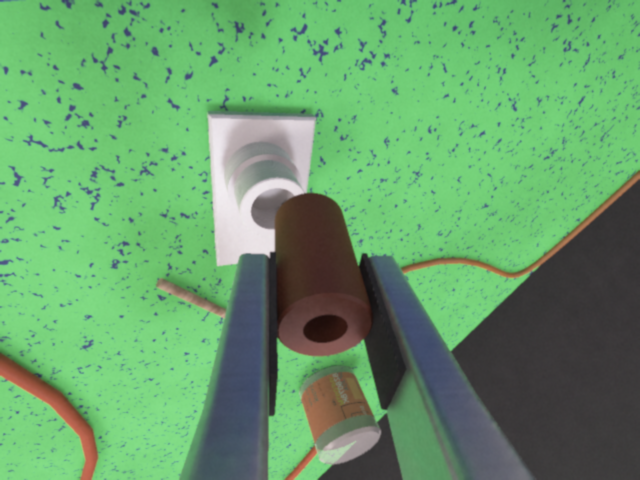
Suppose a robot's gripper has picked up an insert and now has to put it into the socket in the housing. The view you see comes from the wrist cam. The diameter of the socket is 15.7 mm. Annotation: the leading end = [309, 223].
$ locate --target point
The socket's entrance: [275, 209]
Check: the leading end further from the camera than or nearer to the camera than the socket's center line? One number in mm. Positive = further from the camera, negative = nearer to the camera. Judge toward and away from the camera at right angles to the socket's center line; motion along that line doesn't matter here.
-16.5

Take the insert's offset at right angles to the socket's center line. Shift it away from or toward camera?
Away

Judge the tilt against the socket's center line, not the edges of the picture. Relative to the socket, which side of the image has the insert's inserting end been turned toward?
Right

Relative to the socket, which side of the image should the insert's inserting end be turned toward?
Left

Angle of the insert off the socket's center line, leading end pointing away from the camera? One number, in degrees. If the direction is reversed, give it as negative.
5

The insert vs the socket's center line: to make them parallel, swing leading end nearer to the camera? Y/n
yes

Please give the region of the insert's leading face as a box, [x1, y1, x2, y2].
[274, 192, 343, 249]

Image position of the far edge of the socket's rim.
[283, 226]

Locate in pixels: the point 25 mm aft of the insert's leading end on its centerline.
[322, 312]

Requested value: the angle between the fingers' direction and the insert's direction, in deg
0°

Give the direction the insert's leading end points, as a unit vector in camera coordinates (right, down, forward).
[-0.11, -0.62, 0.78]

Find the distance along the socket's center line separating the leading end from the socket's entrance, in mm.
33.9 mm

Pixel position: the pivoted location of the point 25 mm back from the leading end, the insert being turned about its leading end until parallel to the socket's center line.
[355, 307]

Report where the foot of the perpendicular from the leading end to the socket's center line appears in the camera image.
[306, 281]

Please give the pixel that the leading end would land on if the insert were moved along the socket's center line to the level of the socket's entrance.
[273, 158]
